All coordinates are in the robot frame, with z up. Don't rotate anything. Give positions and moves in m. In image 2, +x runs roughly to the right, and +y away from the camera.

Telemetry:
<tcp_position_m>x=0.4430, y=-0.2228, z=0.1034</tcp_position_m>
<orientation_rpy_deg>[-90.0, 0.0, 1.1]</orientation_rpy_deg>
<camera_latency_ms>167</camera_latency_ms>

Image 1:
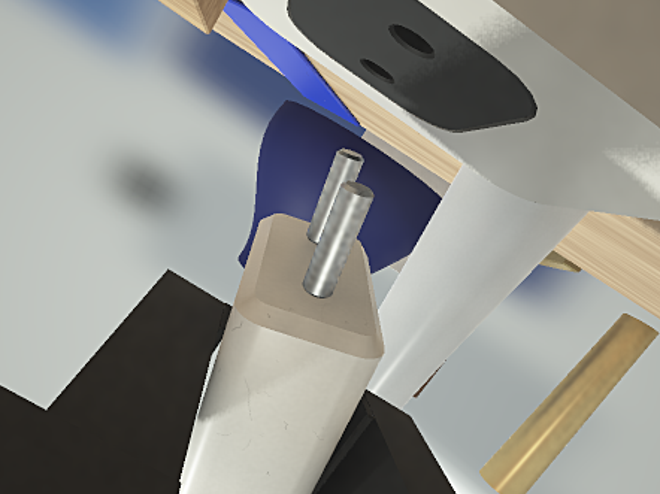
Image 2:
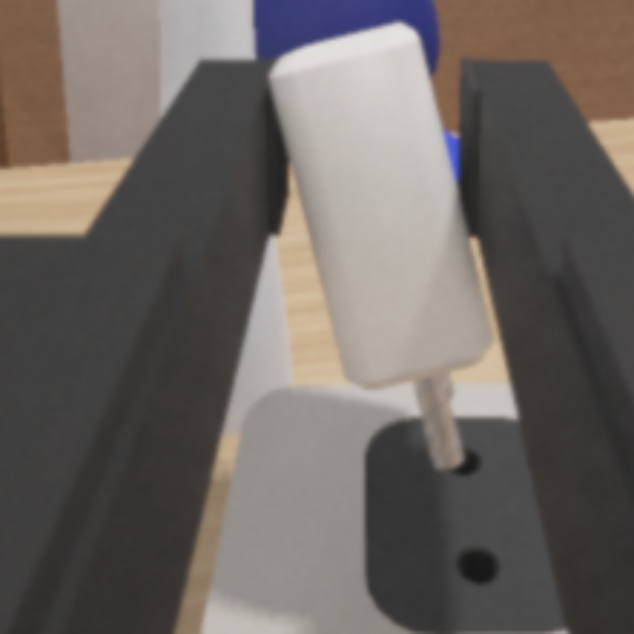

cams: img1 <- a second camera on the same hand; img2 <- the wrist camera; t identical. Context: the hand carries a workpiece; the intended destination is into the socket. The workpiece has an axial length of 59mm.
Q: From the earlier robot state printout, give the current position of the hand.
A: x=0.4430, y=-0.2228, z=0.1034
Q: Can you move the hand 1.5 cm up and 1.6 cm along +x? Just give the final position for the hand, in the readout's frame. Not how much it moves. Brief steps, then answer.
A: Now at x=0.4430, y=-0.2228, z=0.1034
Move by x=0.0160, y=0.0000, z=0.0150
x: 0.4430 + 0.0160 = 0.4590
y: -0.2228 + 0.0000 = -0.2228
z: 0.1034 + 0.0150 = 0.1184
Answer: x=0.4590, y=-0.2228, z=0.1184
